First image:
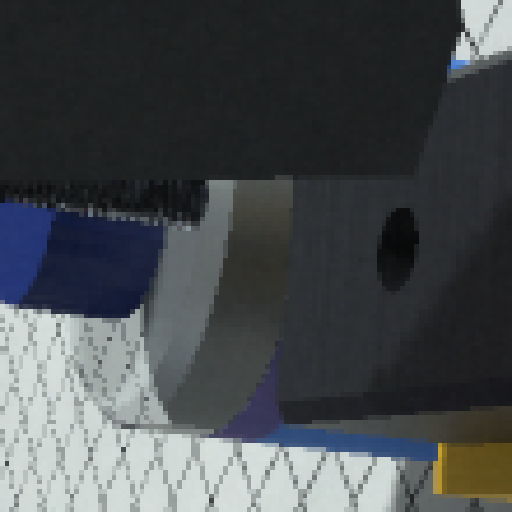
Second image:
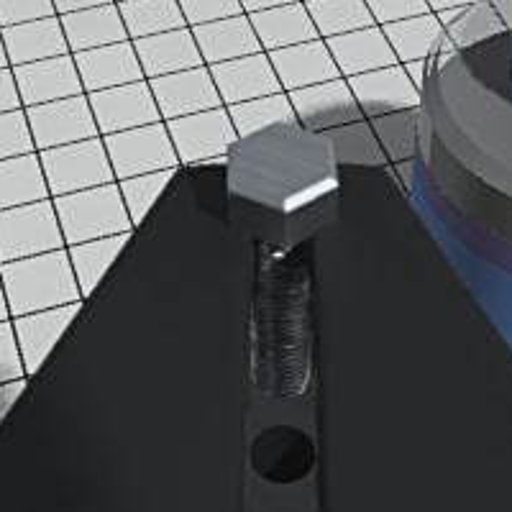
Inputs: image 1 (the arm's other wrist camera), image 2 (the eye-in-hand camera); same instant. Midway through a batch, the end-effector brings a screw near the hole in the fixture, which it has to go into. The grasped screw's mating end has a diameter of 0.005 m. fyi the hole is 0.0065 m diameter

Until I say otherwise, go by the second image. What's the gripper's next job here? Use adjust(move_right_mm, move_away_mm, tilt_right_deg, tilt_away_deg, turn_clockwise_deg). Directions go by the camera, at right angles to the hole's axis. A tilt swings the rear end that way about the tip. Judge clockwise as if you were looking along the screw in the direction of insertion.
adjust(0.1, 2.8, 0, 0, 0)

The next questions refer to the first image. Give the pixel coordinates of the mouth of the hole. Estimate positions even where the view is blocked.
[397, 249]

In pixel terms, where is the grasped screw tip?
[197, 197]

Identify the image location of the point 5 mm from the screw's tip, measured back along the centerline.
[131, 186]

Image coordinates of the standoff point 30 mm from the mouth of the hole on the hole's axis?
[15, 191]

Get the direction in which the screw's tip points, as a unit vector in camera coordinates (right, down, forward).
[0.91, 0.11, 0.41]

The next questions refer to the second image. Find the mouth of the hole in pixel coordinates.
[282, 453]

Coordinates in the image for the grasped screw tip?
[281, 376]

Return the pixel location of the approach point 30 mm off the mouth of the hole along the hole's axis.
[282, 260]

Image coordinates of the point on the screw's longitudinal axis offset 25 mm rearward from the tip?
[281, 182]

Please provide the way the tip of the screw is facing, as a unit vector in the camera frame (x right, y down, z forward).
[0.00, 0.68, 0.74]

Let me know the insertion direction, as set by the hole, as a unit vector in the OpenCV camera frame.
[0.00, 0.68, 0.74]

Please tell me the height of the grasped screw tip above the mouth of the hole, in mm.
17.5 mm

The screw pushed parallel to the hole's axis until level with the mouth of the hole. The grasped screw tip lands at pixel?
[281, 479]

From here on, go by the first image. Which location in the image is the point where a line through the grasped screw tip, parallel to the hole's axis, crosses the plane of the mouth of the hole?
[414, 231]

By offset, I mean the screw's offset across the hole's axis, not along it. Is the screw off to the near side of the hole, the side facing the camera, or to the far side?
near

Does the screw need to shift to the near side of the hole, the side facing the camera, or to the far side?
far
